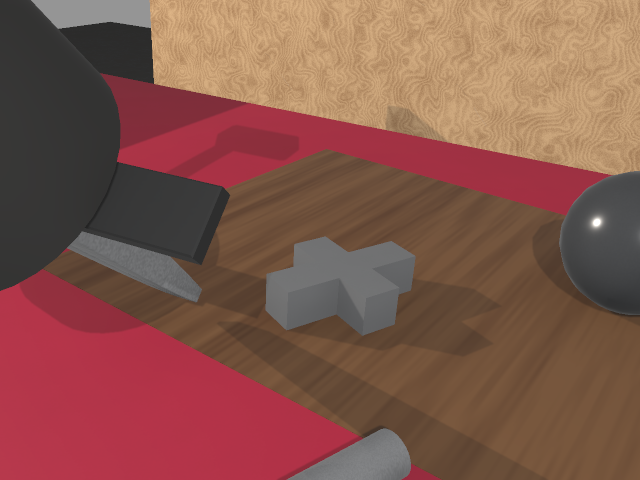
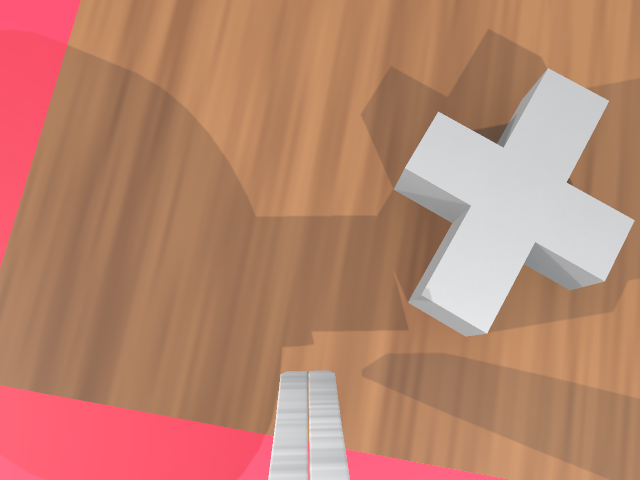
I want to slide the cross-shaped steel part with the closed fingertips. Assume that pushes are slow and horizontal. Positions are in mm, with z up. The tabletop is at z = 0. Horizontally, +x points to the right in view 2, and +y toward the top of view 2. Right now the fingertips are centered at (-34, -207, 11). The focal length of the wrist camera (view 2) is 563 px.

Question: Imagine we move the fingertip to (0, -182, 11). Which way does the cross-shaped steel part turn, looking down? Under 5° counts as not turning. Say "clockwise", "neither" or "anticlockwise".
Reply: neither
